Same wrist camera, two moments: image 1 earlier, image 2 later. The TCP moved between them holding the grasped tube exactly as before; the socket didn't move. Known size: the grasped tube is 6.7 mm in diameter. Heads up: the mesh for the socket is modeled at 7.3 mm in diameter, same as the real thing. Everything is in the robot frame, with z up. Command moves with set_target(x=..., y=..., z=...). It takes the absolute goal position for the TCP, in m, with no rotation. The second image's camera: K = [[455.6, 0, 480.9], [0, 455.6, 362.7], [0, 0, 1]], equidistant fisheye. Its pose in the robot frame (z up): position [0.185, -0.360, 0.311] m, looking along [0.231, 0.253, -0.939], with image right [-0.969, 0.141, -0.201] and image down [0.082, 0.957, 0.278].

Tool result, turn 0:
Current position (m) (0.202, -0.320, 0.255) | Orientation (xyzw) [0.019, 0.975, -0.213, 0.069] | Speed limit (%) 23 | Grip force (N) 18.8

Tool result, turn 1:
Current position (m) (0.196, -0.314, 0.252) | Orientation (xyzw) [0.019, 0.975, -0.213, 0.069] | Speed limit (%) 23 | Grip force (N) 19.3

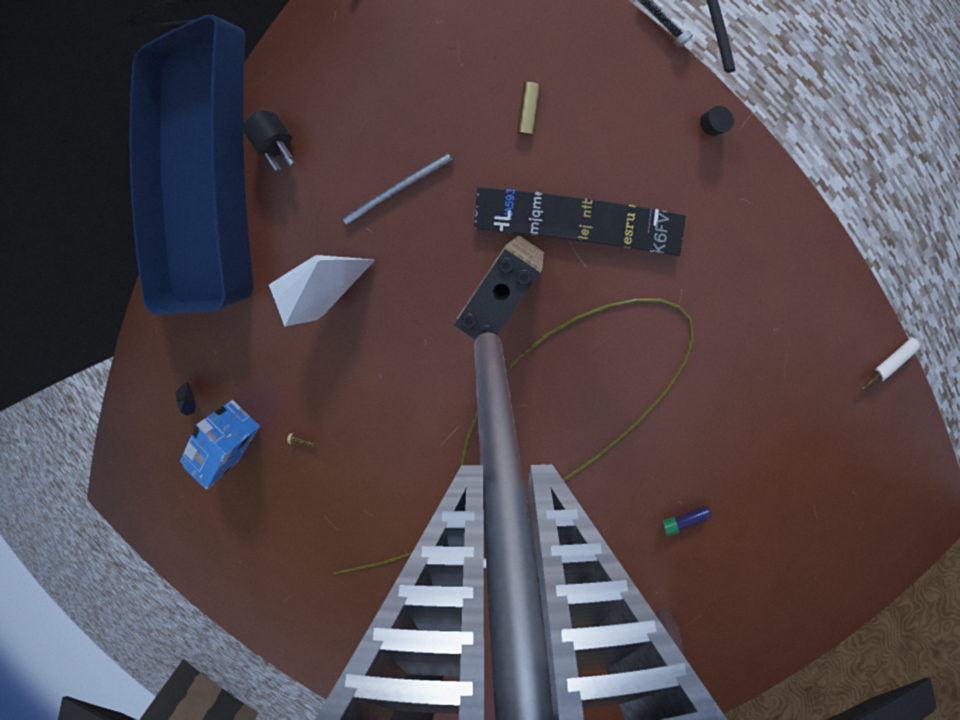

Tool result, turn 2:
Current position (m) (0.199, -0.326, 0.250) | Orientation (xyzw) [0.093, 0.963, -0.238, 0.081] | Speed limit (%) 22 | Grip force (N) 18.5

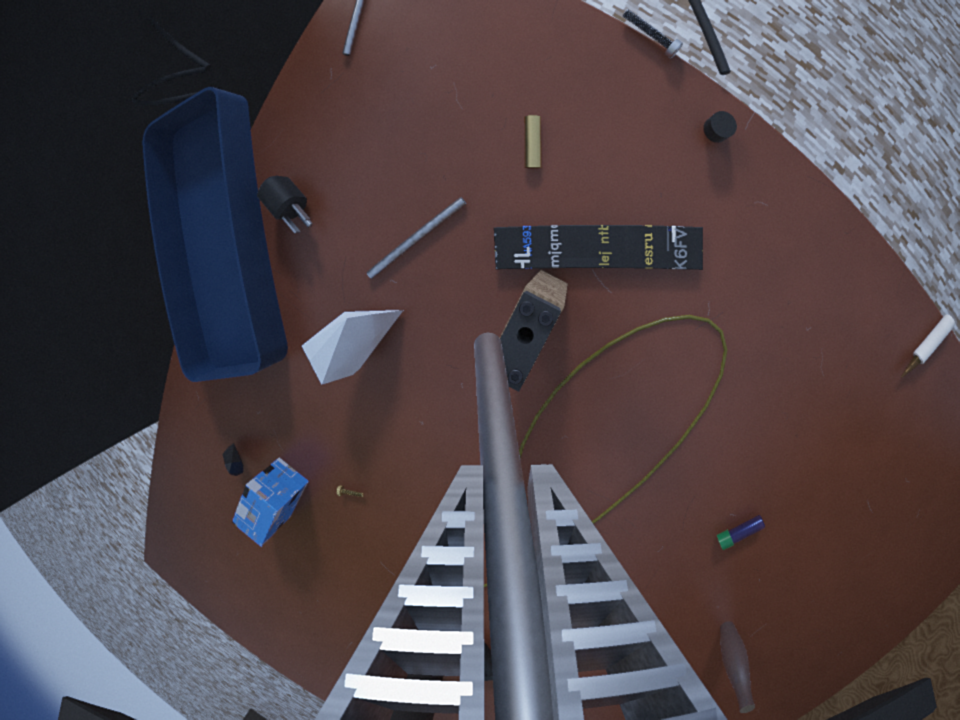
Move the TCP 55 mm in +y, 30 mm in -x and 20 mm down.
set_target(x=0.169, y=-0.271, z=0.230)
